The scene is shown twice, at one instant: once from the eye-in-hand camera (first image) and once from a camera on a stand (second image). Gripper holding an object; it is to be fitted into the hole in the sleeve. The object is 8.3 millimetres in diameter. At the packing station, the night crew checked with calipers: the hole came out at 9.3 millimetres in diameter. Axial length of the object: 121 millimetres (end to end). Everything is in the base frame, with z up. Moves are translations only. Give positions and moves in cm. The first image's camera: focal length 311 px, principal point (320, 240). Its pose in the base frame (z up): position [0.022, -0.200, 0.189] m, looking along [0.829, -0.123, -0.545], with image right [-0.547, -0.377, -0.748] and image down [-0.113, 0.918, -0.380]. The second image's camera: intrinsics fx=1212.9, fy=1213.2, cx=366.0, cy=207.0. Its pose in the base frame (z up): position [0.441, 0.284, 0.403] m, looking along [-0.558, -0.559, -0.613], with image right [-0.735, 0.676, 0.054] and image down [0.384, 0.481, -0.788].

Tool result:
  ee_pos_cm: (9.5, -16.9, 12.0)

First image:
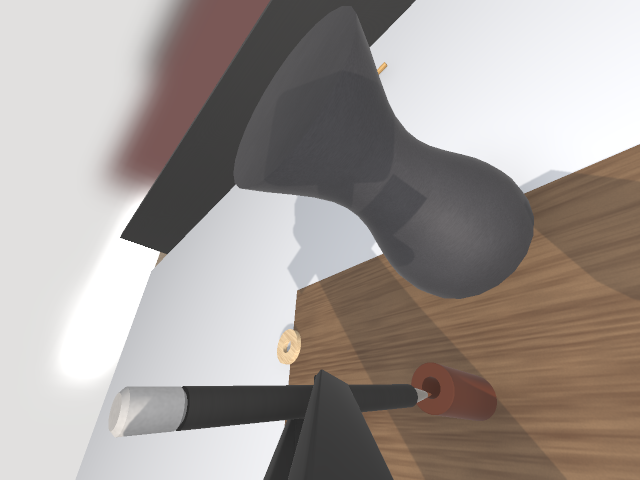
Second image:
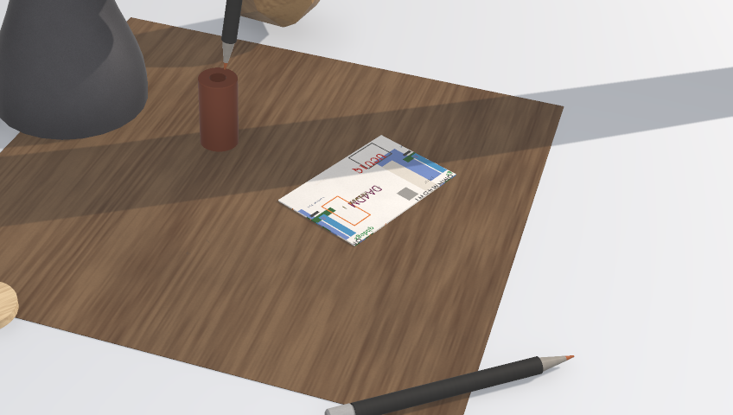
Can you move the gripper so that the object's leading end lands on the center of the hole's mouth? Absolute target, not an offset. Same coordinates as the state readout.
(9.9, -17.1, 11.5)
